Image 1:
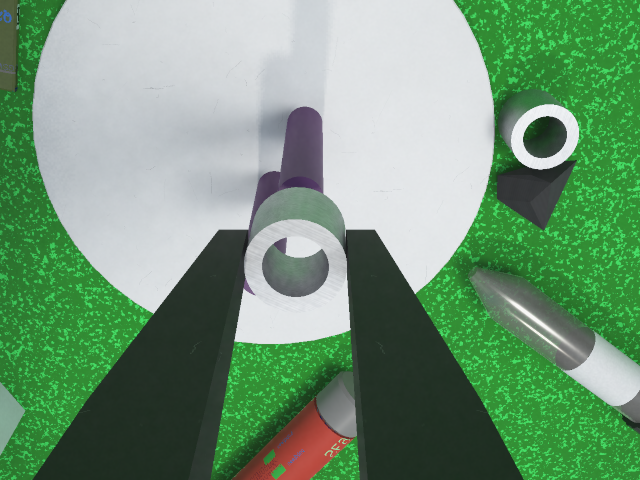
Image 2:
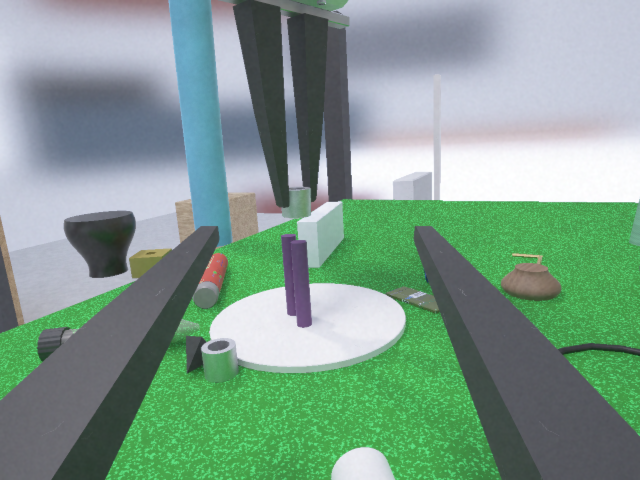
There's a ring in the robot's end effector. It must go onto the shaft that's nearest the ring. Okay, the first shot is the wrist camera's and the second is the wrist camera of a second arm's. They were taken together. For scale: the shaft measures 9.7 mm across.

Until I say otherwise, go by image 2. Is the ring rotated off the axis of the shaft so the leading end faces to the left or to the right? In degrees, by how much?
2 deg left

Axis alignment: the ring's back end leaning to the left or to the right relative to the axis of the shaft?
Right

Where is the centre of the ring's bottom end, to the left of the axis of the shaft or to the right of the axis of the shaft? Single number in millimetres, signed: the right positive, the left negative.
0
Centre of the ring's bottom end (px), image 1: [298, 230]
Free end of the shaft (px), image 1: [300, 198]
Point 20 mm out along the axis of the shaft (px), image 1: [297, 239]
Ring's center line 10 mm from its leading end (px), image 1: [296, 252]
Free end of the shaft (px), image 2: [298, 241]
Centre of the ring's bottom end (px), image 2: [296, 215]
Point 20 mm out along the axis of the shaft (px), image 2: [296, 209]
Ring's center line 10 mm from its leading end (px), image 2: [296, 198]
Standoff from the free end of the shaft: 16 mm
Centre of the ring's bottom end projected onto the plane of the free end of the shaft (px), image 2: [298, 241]
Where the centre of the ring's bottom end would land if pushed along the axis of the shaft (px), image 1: [300, 198]
